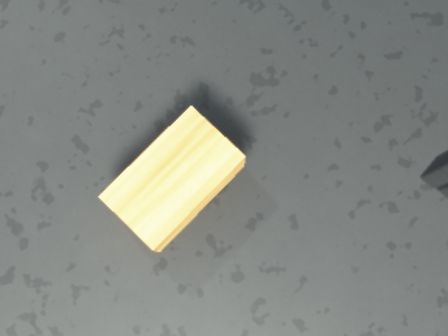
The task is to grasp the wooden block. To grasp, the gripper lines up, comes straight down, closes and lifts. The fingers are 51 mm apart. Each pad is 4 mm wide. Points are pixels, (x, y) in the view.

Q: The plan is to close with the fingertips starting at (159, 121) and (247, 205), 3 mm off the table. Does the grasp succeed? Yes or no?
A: Yes
